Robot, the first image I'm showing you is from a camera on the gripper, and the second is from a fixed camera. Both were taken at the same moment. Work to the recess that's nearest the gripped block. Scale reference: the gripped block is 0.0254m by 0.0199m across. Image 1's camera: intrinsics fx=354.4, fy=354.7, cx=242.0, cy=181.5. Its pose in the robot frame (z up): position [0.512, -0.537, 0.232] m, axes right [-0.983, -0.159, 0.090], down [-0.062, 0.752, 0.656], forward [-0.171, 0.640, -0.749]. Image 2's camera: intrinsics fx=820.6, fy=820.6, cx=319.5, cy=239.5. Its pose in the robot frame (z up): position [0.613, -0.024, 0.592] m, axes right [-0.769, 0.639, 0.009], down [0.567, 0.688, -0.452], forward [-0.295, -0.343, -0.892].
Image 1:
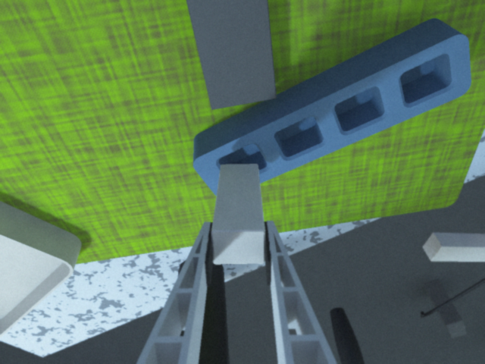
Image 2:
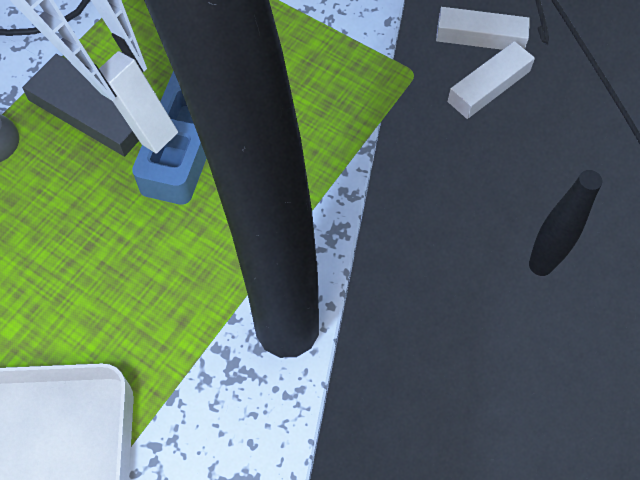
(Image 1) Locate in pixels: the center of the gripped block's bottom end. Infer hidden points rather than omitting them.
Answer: [239, 177]
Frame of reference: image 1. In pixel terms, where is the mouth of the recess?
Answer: [243, 164]
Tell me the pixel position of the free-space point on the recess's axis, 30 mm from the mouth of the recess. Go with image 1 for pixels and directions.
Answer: [247, 192]
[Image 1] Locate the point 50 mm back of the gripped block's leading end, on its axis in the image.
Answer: [239, 214]
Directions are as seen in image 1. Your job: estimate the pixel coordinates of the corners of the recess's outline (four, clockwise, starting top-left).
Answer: [216, 161], [254, 143], [269, 167], [232, 183]
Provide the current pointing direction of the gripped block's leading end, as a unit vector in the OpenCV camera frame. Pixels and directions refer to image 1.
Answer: [0.00, -0.43, 0.90]
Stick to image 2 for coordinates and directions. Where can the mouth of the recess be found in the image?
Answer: [169, 148]
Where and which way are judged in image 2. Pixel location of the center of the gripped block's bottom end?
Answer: [160, 138]
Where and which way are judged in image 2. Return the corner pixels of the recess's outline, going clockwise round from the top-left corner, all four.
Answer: [160, 129], [189, 136], [177, 166], [148, 160]
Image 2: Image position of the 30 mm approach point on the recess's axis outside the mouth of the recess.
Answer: [163, 126]
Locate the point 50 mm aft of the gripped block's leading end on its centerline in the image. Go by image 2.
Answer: [132, 95]
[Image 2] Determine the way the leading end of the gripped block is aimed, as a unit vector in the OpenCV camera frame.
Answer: [0.25, 0.53, 0.81]
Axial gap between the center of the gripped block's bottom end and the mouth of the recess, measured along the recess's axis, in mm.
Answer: 16.3 mm
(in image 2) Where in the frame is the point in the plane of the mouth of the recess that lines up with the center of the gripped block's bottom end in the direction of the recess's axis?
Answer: [163, 149]
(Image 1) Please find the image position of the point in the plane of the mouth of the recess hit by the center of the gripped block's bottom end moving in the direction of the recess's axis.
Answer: [237, 162]
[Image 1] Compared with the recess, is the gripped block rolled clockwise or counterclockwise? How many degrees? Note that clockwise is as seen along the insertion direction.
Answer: Clockwise, 27°
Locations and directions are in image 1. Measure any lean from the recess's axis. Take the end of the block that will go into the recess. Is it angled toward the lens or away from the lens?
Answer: Away from the lens
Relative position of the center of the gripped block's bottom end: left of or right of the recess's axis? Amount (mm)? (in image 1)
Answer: Left, 3.8 mm
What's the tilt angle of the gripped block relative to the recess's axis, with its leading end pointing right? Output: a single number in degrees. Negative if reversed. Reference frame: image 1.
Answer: 3
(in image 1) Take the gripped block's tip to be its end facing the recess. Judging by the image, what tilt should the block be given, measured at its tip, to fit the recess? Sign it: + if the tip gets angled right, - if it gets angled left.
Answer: -3°
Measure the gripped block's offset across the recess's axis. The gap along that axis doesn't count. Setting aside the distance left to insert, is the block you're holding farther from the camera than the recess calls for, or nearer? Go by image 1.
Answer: Nearer
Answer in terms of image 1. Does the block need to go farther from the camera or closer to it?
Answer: Farther from the camera, by 2.7 mm.
